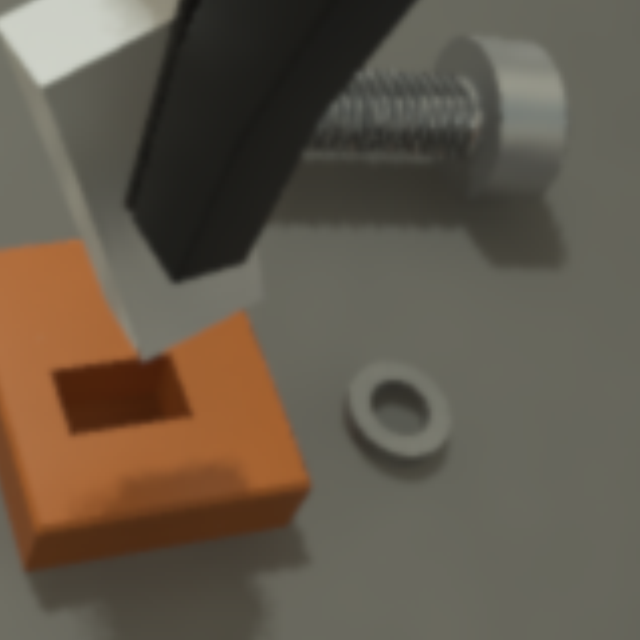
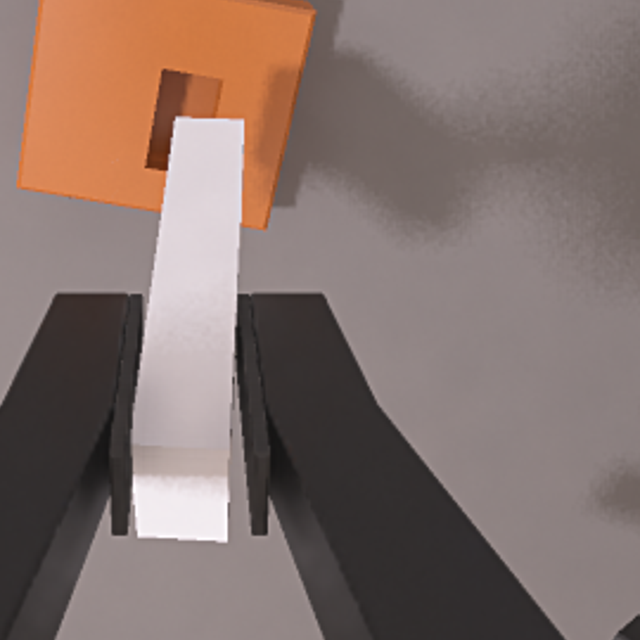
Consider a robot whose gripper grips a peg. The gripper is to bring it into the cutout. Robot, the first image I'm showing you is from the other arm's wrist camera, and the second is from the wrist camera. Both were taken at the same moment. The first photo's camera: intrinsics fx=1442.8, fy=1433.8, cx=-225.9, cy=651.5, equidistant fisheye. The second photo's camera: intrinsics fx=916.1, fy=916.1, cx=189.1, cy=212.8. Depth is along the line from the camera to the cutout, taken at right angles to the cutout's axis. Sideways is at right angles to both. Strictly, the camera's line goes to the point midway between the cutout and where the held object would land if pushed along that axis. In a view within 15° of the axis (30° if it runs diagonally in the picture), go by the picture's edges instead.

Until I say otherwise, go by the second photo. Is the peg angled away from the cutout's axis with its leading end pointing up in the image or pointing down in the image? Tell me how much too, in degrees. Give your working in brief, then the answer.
Leading end at (209, 166)
50 mm back along its center line: (186, 432)
If it were straight, that would be at (219, 309)
The difference has a component of 138.3 px down in the image
At about 7.81 px/mm, that's 138.3 / 7.81 = 17.7 mm
Its back end leans asin(17.7 / 50) = 21° that way, so its leading end points up in the image
Answer: 21° up
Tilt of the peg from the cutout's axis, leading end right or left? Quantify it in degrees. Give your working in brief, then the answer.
Leading end at (209, 166)
50 mm back along its center line: (186, 432)
If it were straight, that would be at (219, 309)
The difference has a component of 32.0 px left
At about 8.94 px/mm, that's 32.0 / 8.94 = 3.6 mm
Its back end leans asin(3.6 / 50) = 4° that way, so its leading end points right
Answer: 4° right
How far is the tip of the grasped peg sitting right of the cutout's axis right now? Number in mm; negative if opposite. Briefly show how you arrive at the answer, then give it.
Leading end at (209, 166), cutout at (183, 124)
Gap along the axis ≈ 29.8 mm
Pushed straight in, it lands at (206, 118)
Its miss has a component of 22.9 px right
Scale that way ≈ 5.3 px/mm
Offset = 22.9 / 5.3 = 4.3 mm
Answer: 4.3
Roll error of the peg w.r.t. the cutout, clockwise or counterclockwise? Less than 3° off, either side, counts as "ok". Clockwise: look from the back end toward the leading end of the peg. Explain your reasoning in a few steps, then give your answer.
Across its leading end, its midline runs from (176, 165) to (243, 167)
Matched to the cutout, that would run from (177, 160) to (242, 172)
So it's rolled about 10° counterclockwise
Answer: counterclockwise
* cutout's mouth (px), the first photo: (121, 393)
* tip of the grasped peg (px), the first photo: (185, 300)
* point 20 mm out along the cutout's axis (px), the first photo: (147, 318)
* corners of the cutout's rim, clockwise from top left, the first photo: (49, 370), (170, 352), (193, 416), (70, 435)
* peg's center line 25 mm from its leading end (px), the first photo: (155, 195)
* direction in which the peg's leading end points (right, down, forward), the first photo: [0.38, 0.28, 0.88]
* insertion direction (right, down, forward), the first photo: [0.03, 0.36, 0.93]
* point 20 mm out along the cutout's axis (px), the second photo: (182, 155)
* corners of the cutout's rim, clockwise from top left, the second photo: (162, 68), (223, 79), (204, 178), (144, 167)
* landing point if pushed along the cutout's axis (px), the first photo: (141, 414)
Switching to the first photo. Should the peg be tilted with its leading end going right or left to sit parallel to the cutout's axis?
left
